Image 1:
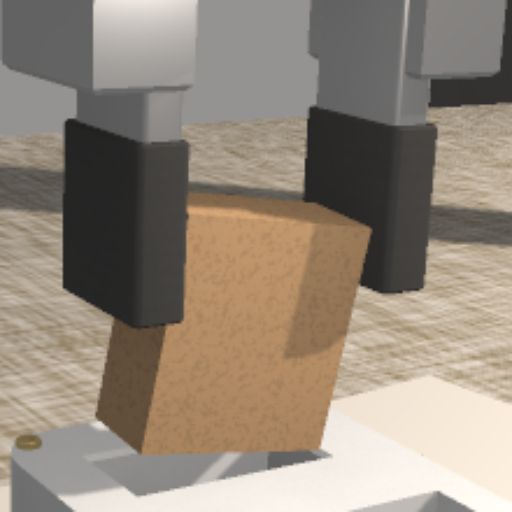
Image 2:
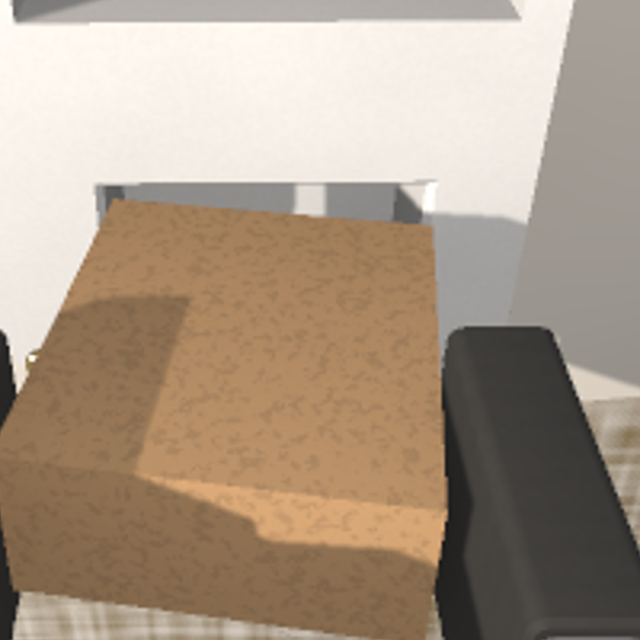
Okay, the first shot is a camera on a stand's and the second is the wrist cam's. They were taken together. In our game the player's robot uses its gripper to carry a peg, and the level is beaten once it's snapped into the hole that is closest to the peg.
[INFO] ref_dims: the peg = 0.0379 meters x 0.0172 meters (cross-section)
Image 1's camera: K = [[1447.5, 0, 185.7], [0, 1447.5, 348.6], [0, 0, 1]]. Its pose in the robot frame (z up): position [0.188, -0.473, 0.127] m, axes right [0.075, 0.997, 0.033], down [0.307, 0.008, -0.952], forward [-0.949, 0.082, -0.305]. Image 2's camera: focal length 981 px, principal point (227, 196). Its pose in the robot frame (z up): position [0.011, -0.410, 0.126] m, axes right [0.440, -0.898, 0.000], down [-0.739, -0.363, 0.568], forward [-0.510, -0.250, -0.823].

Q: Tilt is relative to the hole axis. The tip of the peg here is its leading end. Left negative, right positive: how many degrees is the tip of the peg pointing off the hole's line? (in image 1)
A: -9°
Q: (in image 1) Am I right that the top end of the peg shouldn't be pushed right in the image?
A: Yes
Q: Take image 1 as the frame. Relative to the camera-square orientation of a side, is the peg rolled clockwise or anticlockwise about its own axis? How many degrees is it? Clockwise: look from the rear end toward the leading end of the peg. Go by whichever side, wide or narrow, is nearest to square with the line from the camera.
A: anticlockwise, 35 degrees
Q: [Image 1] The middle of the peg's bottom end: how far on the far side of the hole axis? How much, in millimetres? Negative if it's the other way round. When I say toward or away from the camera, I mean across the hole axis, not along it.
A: -0.3
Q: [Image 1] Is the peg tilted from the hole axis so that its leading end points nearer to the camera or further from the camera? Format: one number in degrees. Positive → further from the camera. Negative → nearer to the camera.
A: -2
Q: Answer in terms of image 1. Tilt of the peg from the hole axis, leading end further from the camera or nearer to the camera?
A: nearer
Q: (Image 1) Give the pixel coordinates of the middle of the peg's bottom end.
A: (208, 433)
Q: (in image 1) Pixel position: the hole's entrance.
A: (209, 456)
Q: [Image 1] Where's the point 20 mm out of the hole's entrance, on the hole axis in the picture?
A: (213, 351)
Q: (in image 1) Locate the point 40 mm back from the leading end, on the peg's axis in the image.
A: (254, 219)
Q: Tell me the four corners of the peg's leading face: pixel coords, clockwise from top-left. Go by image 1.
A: (95, 417), (268, 415), (319, 450), (140, 455)
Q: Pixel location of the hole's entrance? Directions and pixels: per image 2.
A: (264, 250)
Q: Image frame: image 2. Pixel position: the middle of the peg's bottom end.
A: (268, 271)
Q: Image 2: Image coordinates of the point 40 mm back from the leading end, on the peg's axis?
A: (215, 534)
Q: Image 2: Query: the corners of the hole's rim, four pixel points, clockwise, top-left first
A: (102, 190), (427, 188), (412, 305), (114, 306)
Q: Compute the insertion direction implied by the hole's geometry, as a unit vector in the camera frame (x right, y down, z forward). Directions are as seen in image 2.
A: [0.00, -0.57, 0.82]
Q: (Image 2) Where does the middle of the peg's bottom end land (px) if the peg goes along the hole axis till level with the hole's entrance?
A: (266, 249)
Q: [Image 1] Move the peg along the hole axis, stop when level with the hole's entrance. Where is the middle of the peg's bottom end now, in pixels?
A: (207, 456)
